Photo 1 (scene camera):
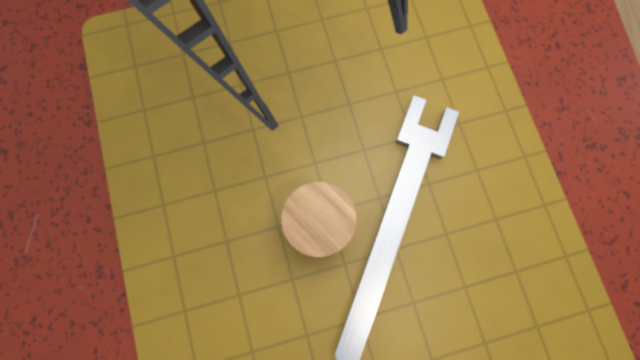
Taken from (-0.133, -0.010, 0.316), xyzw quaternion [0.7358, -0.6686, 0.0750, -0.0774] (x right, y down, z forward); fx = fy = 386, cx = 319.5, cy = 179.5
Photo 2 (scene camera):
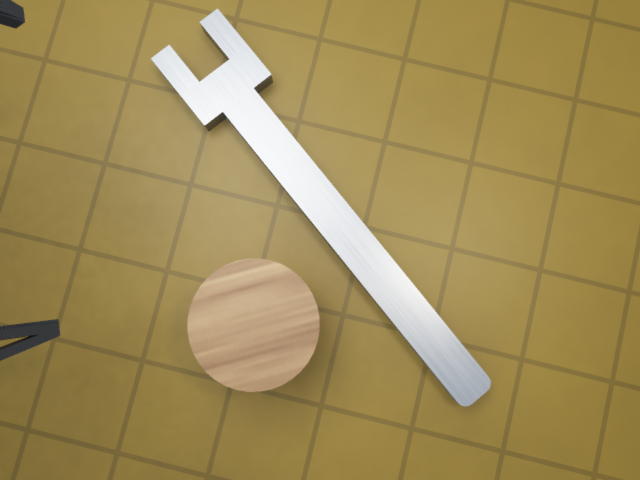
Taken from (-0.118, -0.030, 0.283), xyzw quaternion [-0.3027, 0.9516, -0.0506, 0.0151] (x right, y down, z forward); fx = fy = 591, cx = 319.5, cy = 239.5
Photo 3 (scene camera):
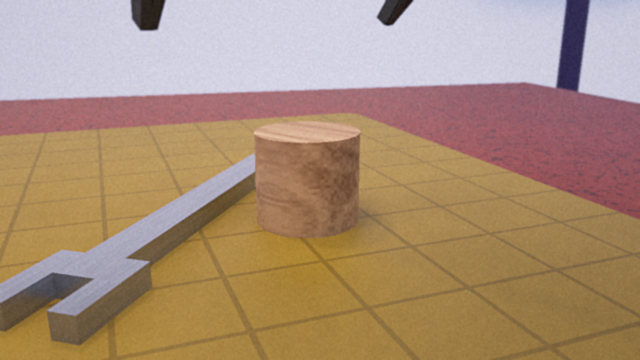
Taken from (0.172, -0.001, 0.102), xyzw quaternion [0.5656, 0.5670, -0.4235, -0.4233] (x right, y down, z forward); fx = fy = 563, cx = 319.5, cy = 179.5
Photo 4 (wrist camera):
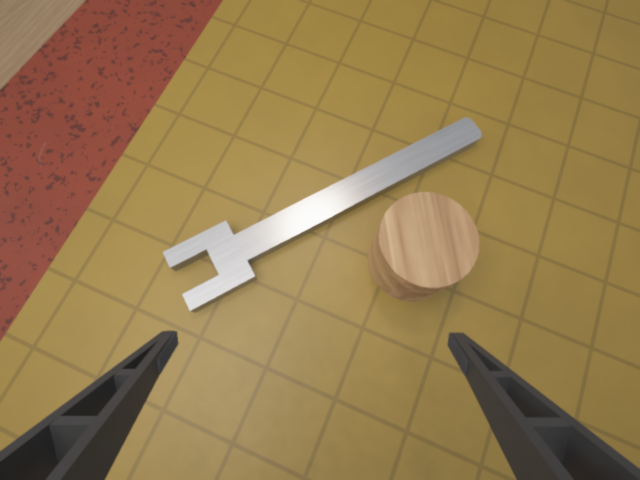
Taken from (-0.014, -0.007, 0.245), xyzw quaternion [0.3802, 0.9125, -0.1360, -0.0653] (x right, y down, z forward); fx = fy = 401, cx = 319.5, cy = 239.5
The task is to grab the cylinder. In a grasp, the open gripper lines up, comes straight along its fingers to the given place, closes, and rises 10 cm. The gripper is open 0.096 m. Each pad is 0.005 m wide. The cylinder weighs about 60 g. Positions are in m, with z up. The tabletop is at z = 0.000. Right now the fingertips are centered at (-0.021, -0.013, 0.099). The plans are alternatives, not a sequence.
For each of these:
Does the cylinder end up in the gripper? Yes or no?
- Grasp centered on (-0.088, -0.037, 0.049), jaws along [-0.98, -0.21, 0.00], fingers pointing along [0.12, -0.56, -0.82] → No
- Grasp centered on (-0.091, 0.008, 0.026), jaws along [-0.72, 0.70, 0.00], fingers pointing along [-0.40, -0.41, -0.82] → No
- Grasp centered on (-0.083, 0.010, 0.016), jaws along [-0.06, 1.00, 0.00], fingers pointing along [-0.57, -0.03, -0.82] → No
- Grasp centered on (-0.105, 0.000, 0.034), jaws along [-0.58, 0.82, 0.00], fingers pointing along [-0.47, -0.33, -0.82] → Yes
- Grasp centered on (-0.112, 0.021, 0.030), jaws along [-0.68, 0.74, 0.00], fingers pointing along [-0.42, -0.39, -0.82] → No
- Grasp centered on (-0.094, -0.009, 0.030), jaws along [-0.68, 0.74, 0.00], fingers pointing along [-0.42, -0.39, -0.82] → Yes
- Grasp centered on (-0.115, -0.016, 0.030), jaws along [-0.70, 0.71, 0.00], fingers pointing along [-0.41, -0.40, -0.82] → Yes
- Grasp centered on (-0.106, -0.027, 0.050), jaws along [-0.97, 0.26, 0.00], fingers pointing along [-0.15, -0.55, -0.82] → No
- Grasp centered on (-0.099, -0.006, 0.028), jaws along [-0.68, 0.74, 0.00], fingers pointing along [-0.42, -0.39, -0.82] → Yes
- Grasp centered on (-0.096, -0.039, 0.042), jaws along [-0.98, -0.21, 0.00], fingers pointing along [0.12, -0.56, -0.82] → No
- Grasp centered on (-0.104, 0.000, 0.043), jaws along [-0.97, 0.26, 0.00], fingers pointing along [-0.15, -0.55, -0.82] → Yes
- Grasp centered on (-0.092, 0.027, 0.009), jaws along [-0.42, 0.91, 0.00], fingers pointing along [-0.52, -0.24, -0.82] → No
